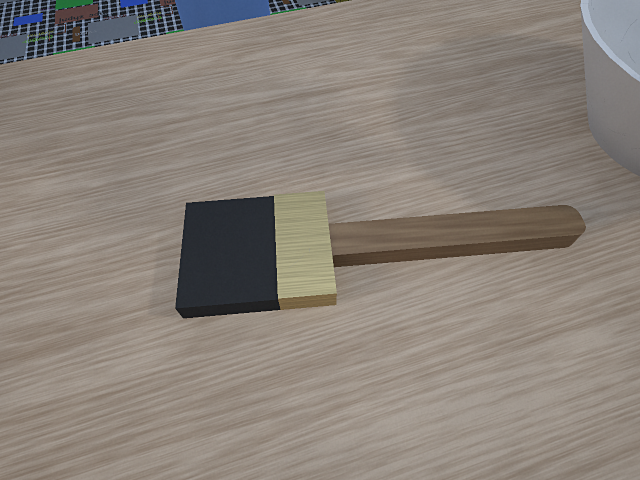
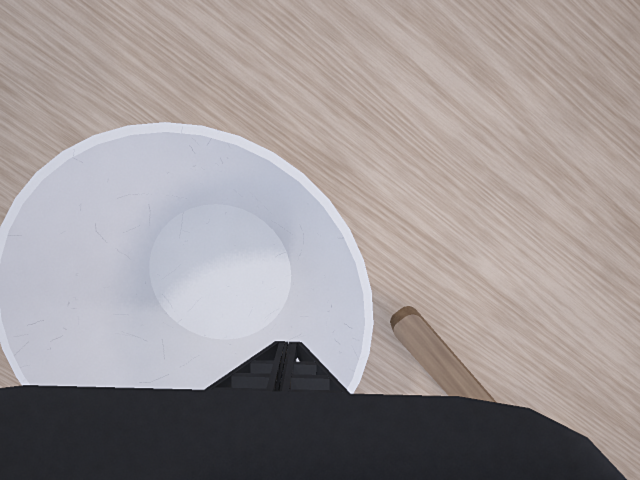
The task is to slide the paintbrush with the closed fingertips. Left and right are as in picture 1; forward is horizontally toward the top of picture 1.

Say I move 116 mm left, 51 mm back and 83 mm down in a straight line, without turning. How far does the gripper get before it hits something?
All the way
